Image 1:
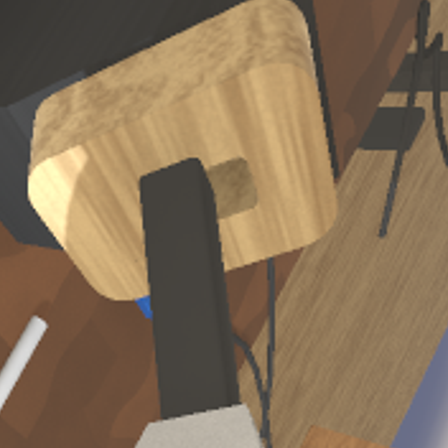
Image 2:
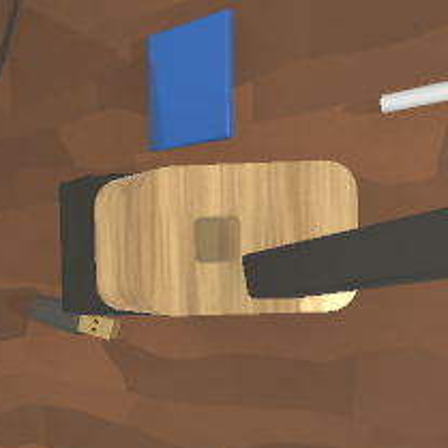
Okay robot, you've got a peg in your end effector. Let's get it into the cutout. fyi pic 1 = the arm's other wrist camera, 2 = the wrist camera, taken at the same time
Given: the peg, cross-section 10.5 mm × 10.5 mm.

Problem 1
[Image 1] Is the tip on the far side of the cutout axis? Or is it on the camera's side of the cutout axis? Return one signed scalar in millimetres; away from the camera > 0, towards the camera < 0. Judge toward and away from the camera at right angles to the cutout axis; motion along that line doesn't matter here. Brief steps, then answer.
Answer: Image 1: tip at (177, 188), cutout at (222, 193)
Image 2: tip at (268, 276), cutout at (218, 239)
Let g be the gap along the axis, d the offset away from image 1's camera, and s the offset to the right in image 1
s ≈ -7.6 mm
In image 1 it looks -1.6 mm out along the axis: 0.64 g + 0.77 d + 0.04 s = -1.6
In image 2 it looks 9.1 mm across the axis (down is positive): -0.95 d - 0.32 s = 9.1
Solving: g = 6.4 mm, d = -7.0 mm
Answer: -7.0

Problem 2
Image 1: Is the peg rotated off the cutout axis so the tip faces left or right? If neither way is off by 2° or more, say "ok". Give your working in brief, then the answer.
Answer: Tip at (177, 188)
30 mm back along its center line: (196, 356)
If it were straight, that would be at (182, 337)
The difference has a component of 11.7 px right
At about 6.71 px/mm, that's 11.7 / 6.71 = 1.7 mm
Its rear end leans asin(1.7 / 30) = 3° that way, so its tip points left
Answer: left

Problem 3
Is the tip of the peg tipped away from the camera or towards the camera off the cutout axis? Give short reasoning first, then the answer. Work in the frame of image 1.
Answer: If it were straight, the peg would be seen about 39° from end-on
It's seen about 50° from end-on
Its rear end leans 50 - 39 = 11° away from the camera, so its tip points towards the camera
Answer: towards
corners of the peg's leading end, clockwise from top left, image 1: (135, 178), (198, 154), (216, 198), (159, 219)
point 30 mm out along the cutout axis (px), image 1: (232, 329)
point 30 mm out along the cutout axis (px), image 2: (368, 229)
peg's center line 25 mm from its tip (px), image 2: (405, 251)
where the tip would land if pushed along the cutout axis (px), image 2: (242, 275)
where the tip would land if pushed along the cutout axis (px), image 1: (176, 161)
